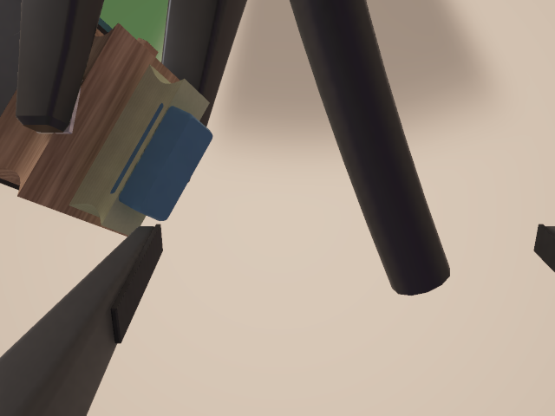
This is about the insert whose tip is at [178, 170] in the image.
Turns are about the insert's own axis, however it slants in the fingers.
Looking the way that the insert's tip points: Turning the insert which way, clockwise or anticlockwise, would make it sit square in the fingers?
Clockwise
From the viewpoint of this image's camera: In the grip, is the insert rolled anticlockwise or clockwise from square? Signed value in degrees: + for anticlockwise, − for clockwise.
-4
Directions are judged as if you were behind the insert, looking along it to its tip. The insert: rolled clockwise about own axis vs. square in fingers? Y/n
No
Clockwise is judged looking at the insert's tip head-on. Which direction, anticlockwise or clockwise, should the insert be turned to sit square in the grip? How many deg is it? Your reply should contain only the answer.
Anticlockwise, 4 deg
